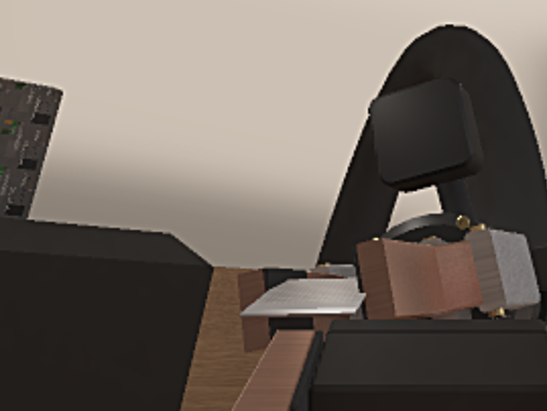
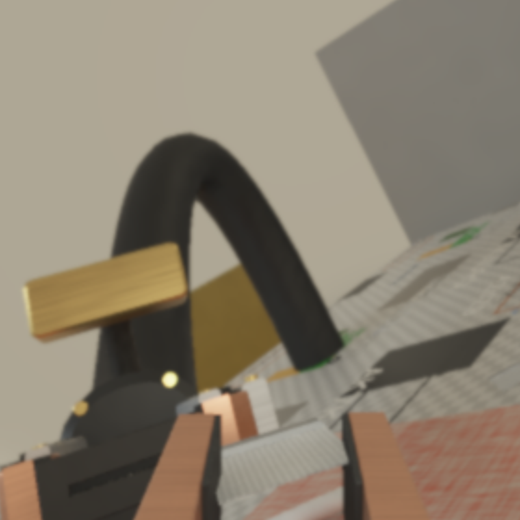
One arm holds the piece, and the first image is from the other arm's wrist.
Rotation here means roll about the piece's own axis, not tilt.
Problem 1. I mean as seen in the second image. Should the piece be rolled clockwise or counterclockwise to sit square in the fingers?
clockwise
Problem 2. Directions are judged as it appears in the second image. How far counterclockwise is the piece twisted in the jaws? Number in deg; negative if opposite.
14
